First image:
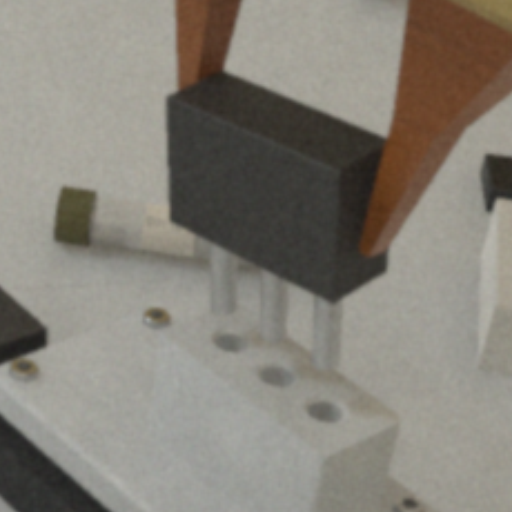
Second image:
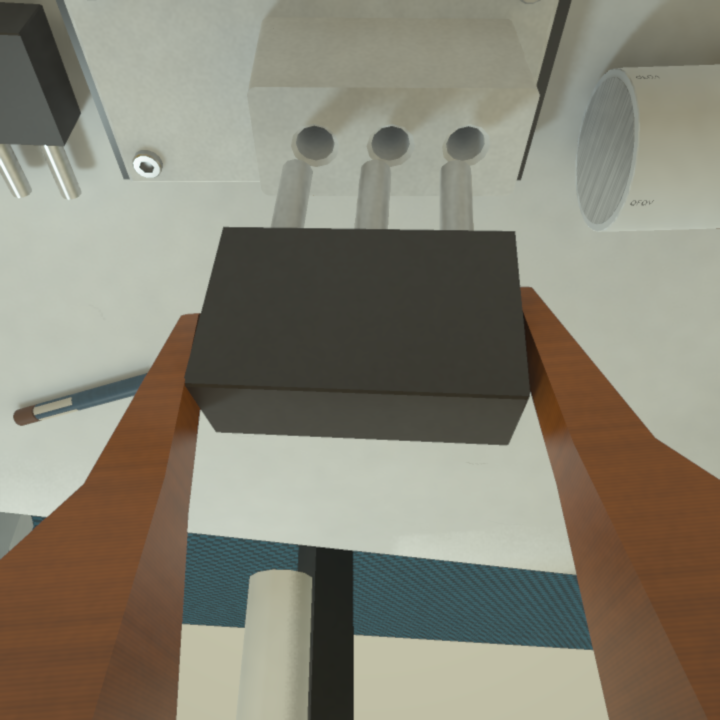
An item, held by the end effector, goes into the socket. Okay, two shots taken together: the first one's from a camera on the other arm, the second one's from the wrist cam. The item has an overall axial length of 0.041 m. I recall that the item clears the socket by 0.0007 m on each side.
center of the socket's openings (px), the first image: (278, 373)
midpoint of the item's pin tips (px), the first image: (273, 334)
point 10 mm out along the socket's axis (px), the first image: (286, 326)
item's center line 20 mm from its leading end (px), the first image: (275, 234)
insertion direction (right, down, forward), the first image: [-0.08, 0.76, 0.64]
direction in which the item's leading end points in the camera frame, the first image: [0.05, 0.76, 0.64]
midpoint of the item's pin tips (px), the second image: (375, 172)
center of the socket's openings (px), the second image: (390, 146)
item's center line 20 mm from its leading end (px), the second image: (367, 275)
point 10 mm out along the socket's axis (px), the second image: (393, 185)
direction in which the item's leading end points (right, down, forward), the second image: [0.07, -0.86, 0.51]
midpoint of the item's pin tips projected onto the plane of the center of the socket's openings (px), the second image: (374, 146)
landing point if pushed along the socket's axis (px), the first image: (267, 366)

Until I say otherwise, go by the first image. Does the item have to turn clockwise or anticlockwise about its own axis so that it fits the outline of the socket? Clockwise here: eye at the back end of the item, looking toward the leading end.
clockwise

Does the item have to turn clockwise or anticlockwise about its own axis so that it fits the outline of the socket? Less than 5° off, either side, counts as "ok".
ok

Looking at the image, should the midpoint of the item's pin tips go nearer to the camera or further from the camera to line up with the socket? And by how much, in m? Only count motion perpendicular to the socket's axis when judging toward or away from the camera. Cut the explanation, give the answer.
nearer, 0.002 m

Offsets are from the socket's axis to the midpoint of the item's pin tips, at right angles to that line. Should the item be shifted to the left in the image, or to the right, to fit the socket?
It should be shifted to the right.

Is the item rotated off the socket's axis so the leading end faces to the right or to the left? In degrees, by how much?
right, 7.3°

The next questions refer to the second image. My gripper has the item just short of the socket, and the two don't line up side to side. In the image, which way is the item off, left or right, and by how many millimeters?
Left, 3 mm
